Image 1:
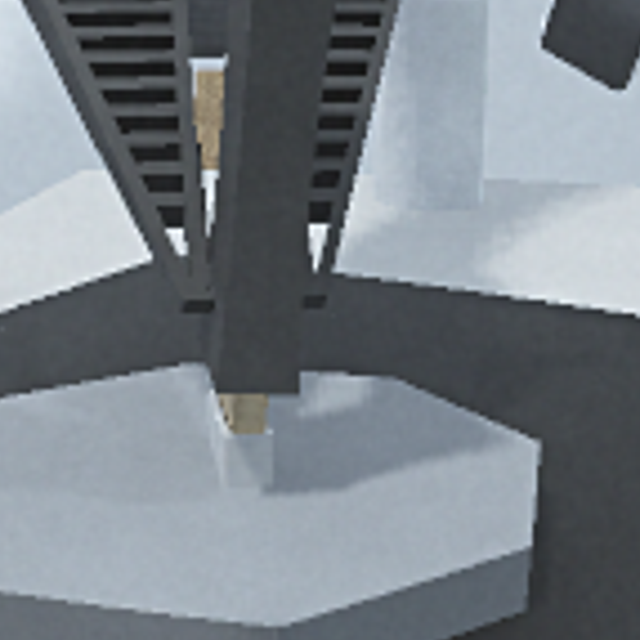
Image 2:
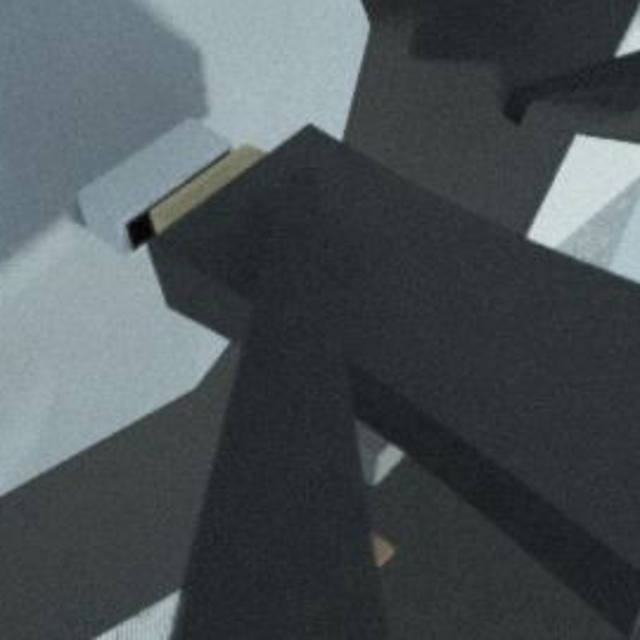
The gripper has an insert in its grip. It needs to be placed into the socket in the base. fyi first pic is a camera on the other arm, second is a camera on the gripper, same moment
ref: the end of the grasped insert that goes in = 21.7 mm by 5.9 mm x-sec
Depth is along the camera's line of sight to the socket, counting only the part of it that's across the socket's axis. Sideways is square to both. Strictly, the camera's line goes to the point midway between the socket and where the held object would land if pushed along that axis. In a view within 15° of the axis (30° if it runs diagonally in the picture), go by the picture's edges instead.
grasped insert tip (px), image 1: (240, 414)
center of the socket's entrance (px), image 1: (239, 409)
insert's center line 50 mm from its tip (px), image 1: (264, 138)
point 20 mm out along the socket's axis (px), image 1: (238, 304)
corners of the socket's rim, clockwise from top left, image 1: (215, 391), (248, 390), (265, 429), (229, 431)
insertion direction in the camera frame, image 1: [-0.02, 0.94, 0.35]
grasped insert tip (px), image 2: (201, 189)
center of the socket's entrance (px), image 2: (182, 199)
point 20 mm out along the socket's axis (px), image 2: (271, 258)
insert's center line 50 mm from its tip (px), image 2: (456, 334)
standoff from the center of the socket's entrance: 0.5 mm
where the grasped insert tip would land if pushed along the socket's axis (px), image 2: (199, 188)
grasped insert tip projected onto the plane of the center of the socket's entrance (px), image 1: (240, 416)

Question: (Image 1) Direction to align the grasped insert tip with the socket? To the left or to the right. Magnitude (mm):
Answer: left, 0.2 mm

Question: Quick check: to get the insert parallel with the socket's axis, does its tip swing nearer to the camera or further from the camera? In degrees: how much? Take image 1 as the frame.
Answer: further, 1 degree

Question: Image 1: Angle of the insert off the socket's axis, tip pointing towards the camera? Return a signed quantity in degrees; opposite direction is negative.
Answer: +1

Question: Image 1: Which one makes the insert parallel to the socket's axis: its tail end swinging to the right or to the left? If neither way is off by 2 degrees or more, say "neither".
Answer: left

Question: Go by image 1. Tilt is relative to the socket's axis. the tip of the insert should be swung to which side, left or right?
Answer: right

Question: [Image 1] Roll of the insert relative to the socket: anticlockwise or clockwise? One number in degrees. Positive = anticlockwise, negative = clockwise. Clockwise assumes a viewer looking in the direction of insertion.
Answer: 0

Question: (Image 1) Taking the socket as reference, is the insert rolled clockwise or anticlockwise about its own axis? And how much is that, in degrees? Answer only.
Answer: 0 degrees

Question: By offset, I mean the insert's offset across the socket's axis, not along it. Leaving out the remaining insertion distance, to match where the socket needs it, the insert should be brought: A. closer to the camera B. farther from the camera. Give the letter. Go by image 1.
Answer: B

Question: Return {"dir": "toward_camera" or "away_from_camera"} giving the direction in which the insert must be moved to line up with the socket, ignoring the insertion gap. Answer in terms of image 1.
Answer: {"dir": "away_from_camera"}

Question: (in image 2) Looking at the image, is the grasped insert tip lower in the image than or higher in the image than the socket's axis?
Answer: higher
